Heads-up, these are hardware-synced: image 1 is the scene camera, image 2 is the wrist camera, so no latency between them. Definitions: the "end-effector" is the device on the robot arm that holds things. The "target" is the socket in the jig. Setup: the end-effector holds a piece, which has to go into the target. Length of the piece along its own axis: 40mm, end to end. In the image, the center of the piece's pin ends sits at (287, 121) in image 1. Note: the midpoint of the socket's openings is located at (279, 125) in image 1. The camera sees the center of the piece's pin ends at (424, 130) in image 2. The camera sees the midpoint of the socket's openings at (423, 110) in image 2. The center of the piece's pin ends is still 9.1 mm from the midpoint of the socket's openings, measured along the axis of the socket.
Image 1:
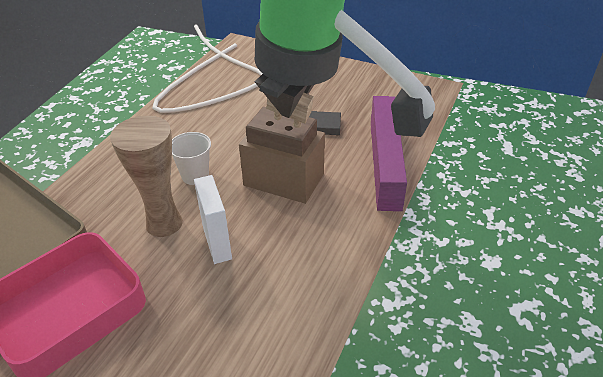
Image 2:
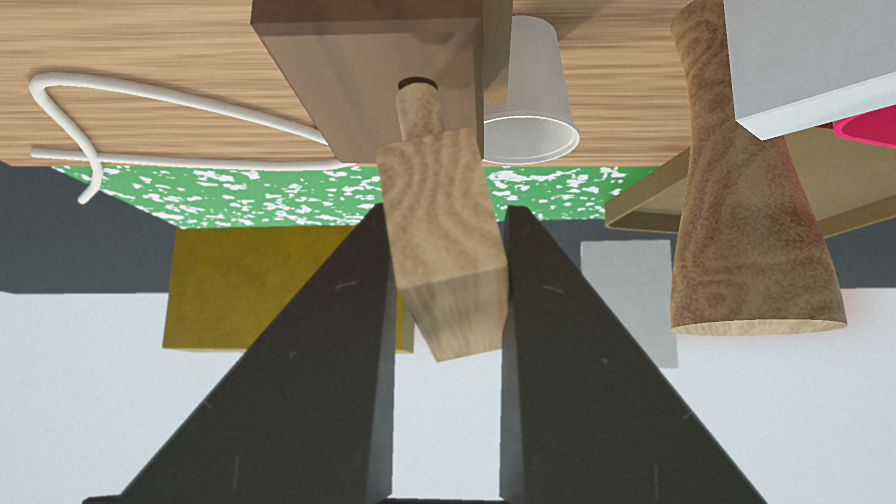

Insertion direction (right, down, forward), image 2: [0.02, -0.97, 0.23]
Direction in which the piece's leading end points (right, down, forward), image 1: [-0.10, 0.52, 0.85]
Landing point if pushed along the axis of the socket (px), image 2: (426, 87)
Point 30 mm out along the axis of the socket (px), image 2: (419, 247)
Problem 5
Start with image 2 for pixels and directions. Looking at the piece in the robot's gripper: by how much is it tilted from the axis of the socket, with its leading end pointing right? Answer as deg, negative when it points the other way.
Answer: -11
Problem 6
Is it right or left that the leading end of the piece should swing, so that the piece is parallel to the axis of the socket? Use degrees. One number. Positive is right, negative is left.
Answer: 11
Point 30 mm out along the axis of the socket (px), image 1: (277, 100)
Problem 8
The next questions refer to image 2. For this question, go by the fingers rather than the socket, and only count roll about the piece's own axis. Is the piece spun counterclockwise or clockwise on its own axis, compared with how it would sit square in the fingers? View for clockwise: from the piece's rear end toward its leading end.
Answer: Counterclockwise
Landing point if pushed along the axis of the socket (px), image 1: (287, 129)
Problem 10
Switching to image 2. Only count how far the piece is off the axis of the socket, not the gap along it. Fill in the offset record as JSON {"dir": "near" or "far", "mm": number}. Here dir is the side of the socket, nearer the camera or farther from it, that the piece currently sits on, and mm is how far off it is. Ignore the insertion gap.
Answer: {"dir": "near", "mm": 10}
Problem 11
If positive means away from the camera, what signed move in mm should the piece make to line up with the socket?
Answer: +10 mm
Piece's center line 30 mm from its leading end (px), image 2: (453, 269)
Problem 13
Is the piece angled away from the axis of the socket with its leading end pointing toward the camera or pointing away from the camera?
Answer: Away
